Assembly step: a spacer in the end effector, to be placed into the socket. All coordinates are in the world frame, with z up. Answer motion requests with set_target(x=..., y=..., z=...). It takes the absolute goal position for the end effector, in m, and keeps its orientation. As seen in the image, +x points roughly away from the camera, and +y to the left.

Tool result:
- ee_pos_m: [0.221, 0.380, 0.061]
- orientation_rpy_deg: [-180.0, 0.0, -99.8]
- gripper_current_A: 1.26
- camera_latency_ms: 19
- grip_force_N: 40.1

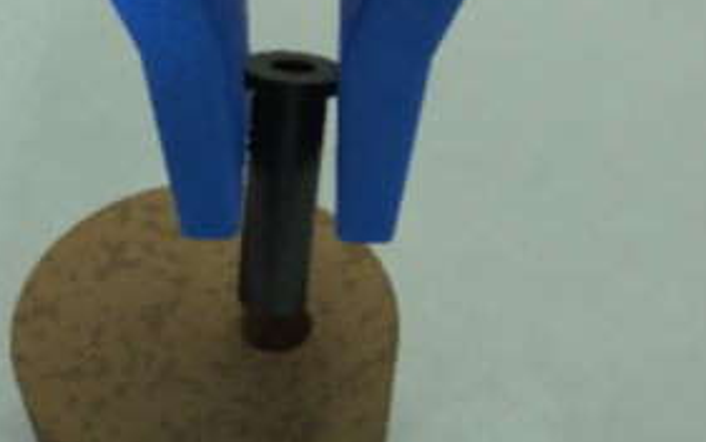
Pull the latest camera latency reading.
19 ms

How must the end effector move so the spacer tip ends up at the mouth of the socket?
set_target(x=0.222, y=0.380, z=0.055)

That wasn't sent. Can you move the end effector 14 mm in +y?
set_target(x=0.221, y=0.394, z=0.061)
